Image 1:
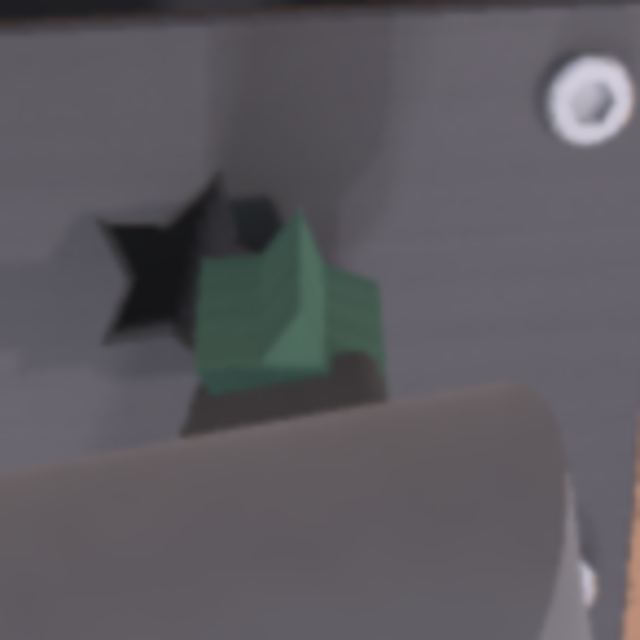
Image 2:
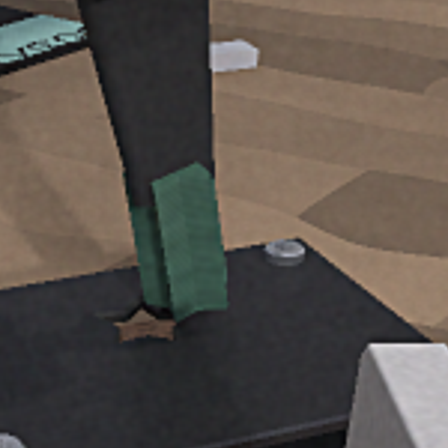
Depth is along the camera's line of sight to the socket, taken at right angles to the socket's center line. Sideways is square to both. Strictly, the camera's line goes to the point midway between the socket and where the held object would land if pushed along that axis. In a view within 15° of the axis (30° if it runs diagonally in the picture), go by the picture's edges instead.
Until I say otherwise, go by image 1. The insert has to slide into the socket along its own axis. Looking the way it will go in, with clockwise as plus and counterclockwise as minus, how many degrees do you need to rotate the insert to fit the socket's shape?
+11°

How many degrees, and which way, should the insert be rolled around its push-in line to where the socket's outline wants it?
11° clockwise.

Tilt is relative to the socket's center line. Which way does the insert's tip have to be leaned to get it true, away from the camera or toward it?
Toward

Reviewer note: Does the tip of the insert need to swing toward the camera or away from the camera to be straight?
The tip needs to swing 4° toward the camera.

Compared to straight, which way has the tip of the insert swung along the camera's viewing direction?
Away from the camera

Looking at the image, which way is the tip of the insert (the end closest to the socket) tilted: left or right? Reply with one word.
right

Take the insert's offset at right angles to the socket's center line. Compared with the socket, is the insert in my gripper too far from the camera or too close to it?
It's too far from the camera.

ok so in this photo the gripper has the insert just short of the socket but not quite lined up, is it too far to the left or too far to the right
too far to the right
